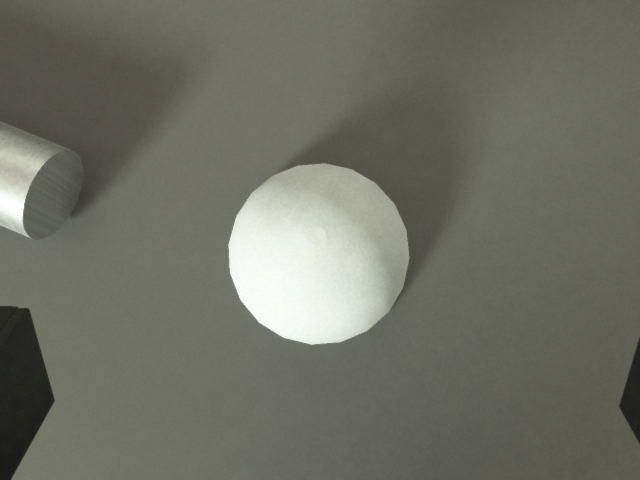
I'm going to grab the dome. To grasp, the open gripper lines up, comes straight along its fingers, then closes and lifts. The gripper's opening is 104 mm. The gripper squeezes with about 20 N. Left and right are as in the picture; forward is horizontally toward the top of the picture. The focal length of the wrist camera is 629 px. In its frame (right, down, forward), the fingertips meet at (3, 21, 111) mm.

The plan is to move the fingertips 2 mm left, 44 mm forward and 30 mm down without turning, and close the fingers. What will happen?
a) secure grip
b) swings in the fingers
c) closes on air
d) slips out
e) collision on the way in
d
